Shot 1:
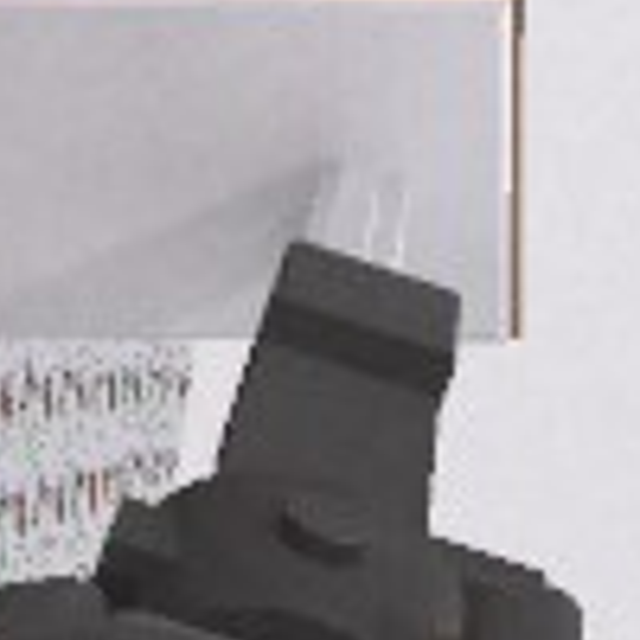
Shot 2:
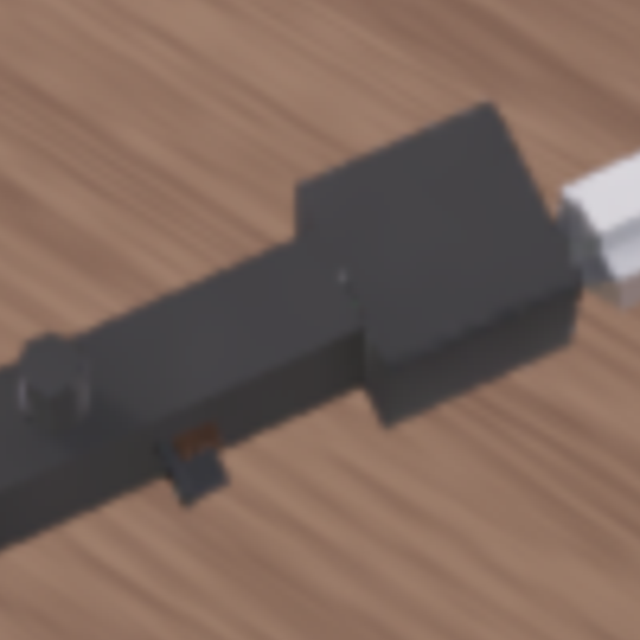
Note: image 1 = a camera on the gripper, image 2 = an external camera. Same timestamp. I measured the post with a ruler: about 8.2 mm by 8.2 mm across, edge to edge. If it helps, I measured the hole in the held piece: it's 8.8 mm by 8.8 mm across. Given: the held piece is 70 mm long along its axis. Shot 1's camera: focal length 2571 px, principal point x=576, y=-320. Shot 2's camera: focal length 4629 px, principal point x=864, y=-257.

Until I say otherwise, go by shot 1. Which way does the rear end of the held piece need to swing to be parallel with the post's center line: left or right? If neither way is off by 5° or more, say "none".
none
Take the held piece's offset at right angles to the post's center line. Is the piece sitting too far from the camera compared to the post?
No
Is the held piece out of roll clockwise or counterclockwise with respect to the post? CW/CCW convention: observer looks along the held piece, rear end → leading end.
clockwise
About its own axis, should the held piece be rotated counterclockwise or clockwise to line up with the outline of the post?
counterclockwise
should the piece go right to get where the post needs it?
no
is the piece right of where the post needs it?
yes
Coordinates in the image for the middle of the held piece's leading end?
x=348, y=348
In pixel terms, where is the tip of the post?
x=324, y=376
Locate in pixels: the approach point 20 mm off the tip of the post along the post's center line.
x=301, y=482
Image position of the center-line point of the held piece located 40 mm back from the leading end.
x=301, y=580
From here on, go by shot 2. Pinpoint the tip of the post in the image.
x=565, y=261
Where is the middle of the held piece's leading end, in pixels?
x=533, y=222
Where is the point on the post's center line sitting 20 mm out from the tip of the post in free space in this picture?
x=281, y=390
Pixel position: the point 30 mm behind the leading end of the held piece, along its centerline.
x=102, y=415
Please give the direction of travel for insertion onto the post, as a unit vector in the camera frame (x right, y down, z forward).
[0.88, -0.38, 0.28]
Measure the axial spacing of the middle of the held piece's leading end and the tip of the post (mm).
0.9 mm
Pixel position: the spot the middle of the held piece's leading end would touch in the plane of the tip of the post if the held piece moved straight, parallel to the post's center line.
x=545, y=216
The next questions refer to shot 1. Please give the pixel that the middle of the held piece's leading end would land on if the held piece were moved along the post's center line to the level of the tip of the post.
x=348, y=344
